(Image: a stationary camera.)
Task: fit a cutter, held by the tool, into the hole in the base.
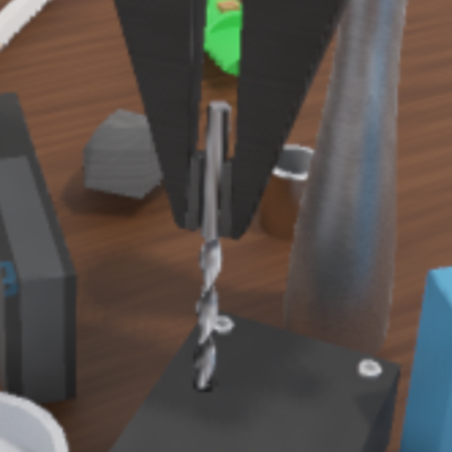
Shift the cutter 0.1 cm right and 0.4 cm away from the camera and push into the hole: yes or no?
No. Tilt the cutter's tail end 10.6° toward the camera, pivoting on its lower end. Then make that move, and slide it straight in.

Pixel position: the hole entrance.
(205, 383)

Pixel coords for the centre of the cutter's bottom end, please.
(202, 385)

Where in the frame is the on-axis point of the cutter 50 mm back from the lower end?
(216, 158)

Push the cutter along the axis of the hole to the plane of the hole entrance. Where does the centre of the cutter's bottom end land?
(202, 394)

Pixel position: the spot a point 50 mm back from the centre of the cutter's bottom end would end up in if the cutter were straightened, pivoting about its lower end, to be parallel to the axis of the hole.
(215, 181)

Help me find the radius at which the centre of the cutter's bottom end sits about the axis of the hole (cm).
0.4 cm
